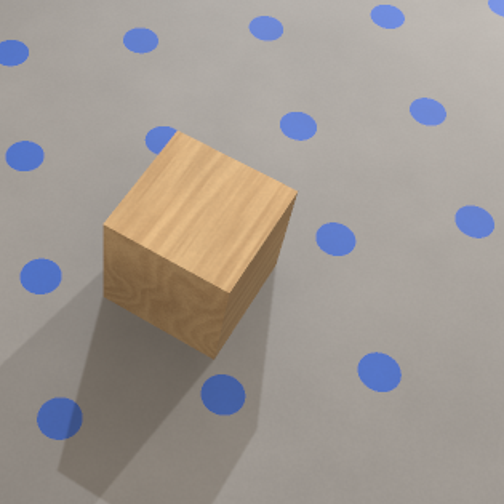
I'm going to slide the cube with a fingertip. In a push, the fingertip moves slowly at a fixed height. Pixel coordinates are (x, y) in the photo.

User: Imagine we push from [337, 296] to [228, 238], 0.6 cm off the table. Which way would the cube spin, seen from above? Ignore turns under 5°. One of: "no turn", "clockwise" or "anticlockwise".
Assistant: anticlockwise
